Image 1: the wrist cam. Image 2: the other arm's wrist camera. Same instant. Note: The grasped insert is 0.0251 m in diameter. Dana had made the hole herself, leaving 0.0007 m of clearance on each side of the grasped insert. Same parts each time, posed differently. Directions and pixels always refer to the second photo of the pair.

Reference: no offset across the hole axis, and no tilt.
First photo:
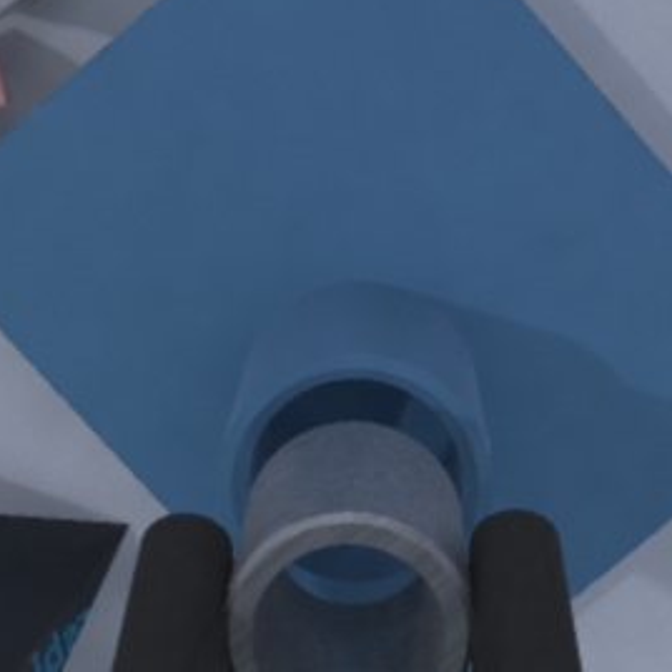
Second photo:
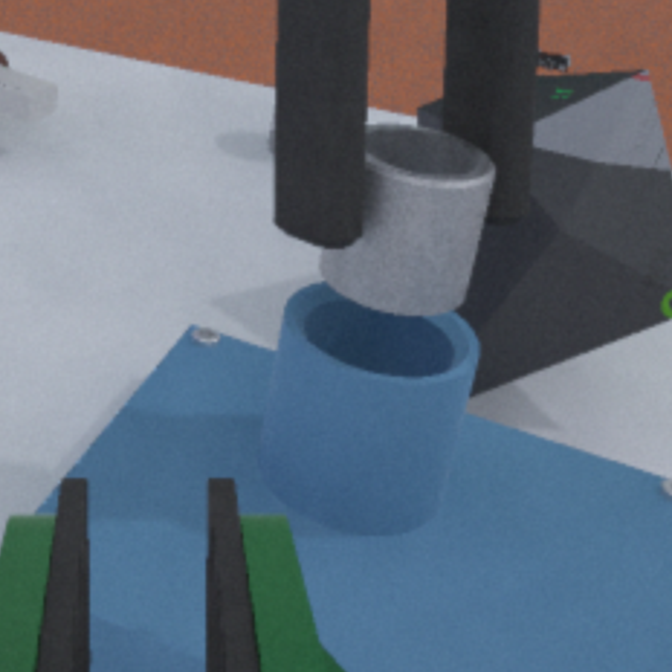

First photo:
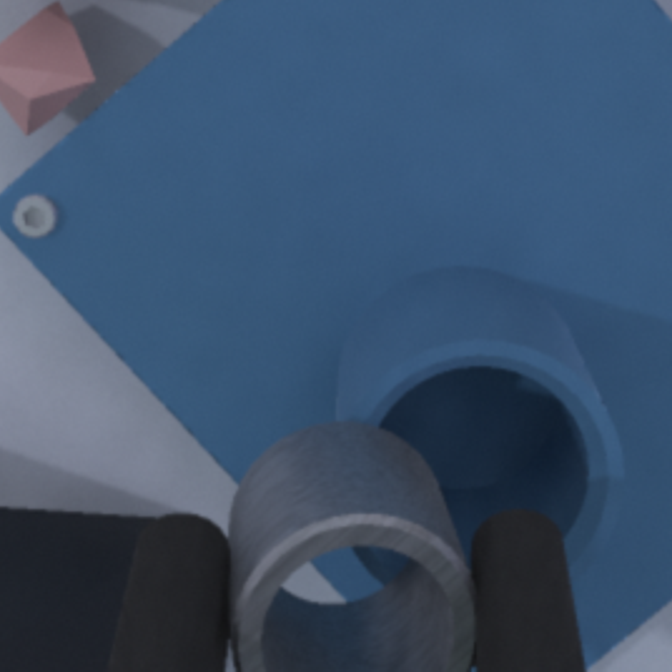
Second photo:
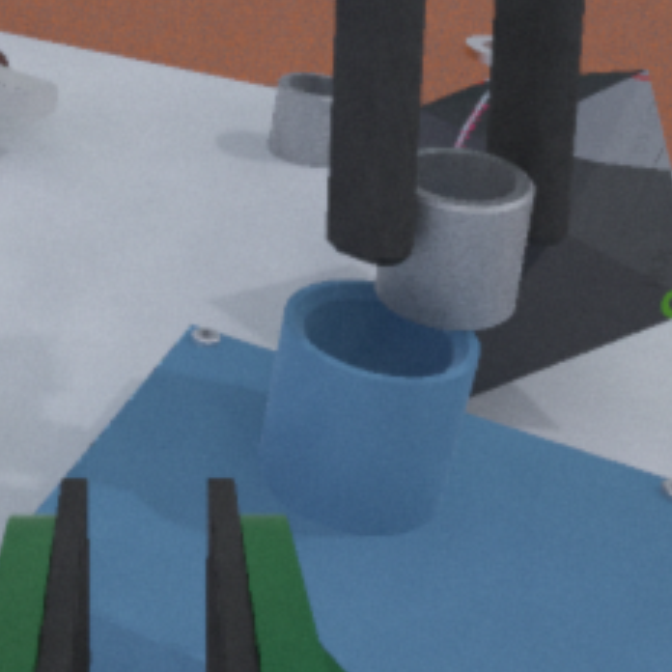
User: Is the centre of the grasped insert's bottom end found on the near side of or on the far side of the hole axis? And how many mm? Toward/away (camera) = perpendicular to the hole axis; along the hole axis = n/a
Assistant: Far side, 14 mm
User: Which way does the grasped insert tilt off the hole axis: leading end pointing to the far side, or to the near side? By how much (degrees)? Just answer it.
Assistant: Far side, 4°
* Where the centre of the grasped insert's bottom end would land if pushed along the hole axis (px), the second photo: (441, 303)

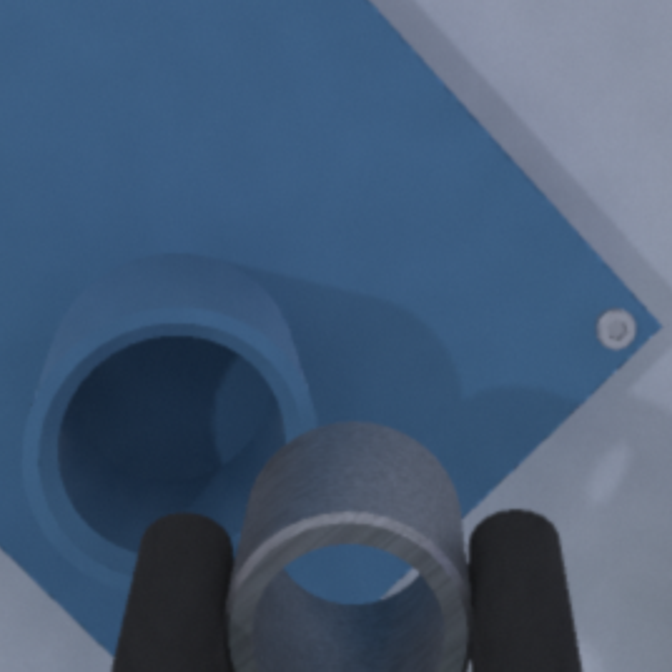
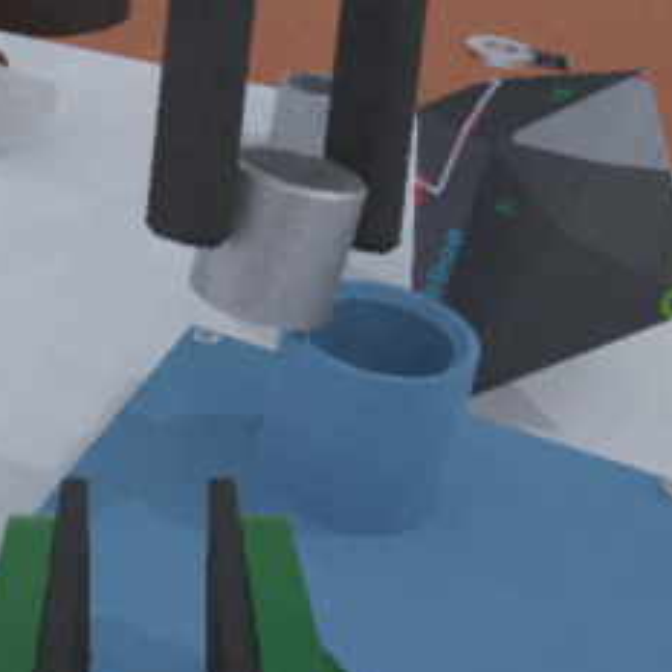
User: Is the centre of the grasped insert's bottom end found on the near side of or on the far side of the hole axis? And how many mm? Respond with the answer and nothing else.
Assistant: Near side, 6 mm
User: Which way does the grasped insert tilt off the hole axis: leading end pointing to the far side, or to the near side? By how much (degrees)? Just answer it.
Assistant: Near side, 8°
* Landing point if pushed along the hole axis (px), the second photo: (255, 318)

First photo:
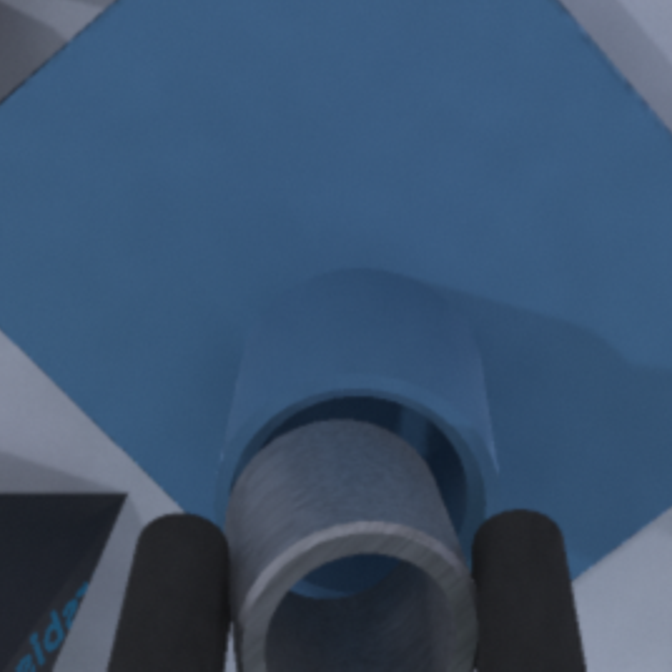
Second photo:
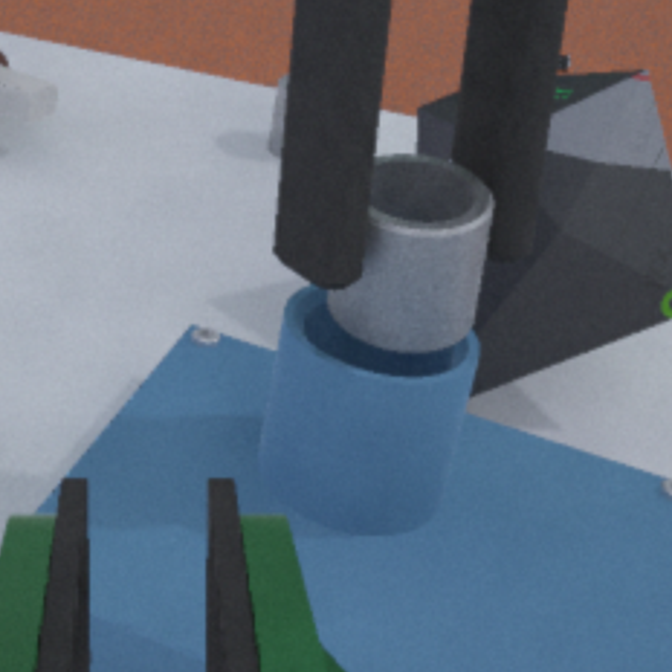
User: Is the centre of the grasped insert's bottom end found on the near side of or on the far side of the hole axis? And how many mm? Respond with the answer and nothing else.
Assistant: Far side, 1 mm
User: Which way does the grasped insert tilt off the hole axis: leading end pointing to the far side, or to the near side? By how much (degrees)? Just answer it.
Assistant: Far side, 9°
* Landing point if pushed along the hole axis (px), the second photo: (395, 327)

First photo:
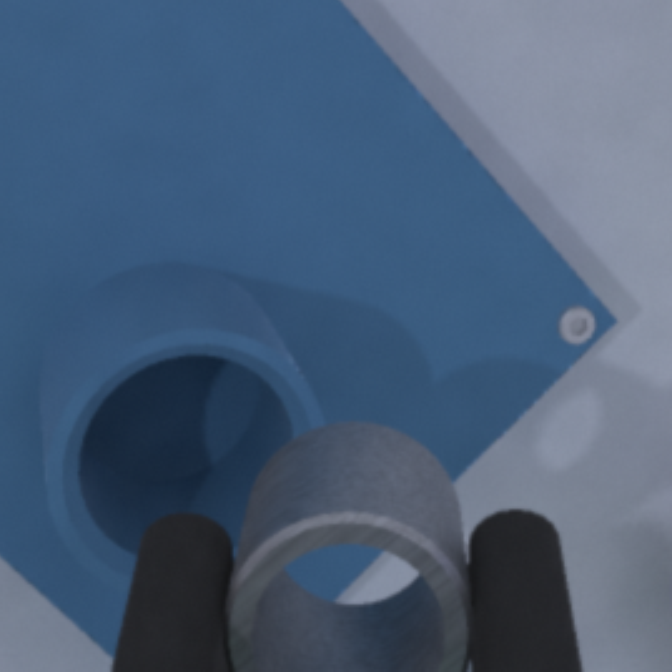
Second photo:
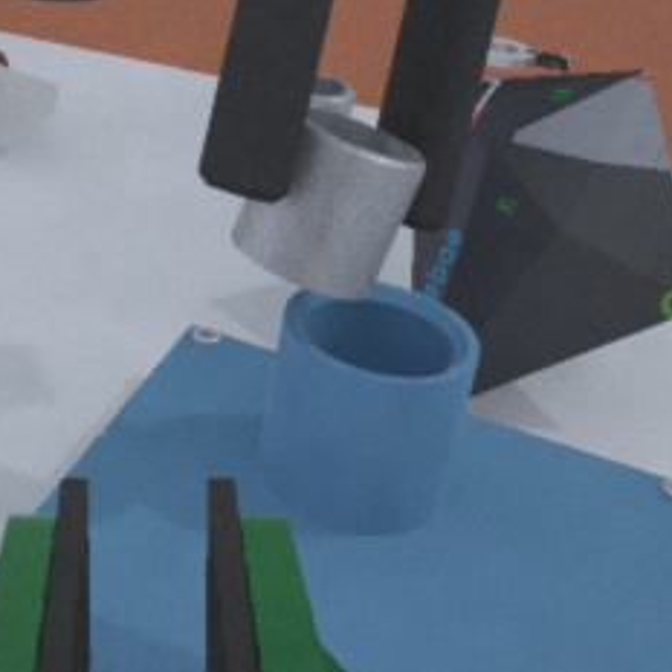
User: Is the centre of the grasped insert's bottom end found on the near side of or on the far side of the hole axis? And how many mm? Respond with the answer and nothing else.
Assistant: Near side, 8 mm
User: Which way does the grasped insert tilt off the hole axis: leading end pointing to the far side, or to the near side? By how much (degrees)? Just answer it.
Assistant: Near side, 10°
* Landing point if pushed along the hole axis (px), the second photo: (288, 330)
